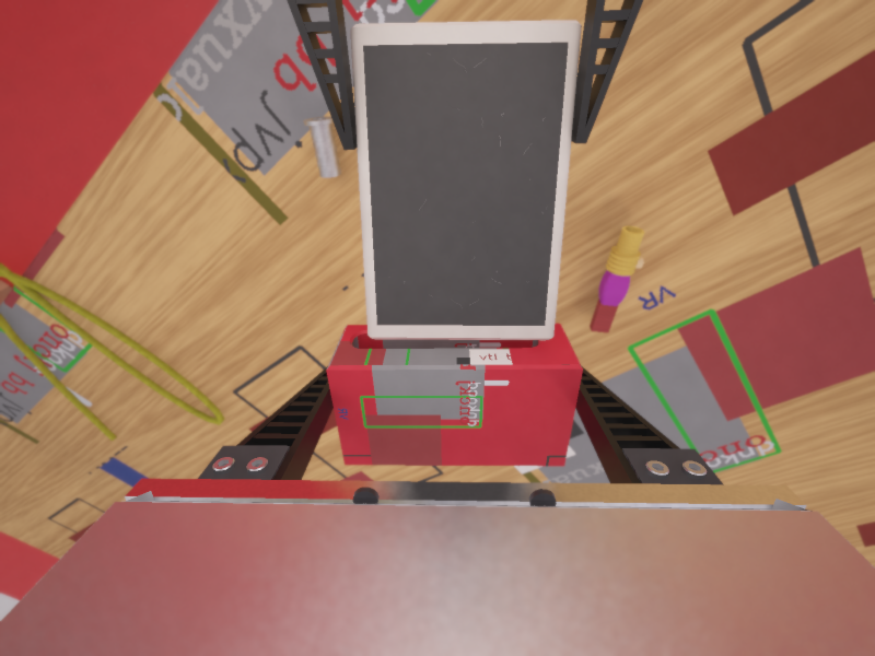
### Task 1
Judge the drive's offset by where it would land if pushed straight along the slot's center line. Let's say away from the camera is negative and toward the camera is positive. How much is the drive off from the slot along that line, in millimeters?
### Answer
+5.7 mm

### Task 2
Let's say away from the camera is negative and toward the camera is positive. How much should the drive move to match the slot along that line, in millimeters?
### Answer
-5.7 mm

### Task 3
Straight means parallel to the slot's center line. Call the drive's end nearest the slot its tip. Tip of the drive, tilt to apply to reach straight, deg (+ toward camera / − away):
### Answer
-12°

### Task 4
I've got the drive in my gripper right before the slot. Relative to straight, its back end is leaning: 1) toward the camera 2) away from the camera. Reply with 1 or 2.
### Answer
2

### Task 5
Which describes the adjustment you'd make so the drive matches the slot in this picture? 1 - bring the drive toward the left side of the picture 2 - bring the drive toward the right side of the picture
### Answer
1
